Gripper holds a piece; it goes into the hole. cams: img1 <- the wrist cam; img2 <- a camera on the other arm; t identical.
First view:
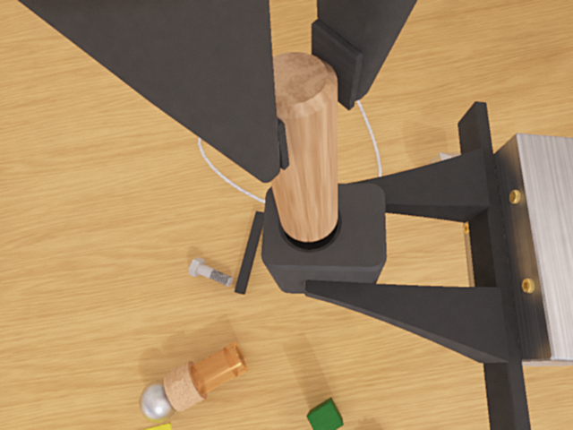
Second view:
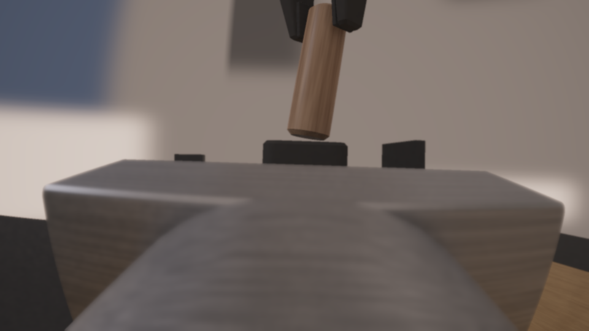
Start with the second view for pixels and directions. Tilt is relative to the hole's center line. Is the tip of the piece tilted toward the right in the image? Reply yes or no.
no
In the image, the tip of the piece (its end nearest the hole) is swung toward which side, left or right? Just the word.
left
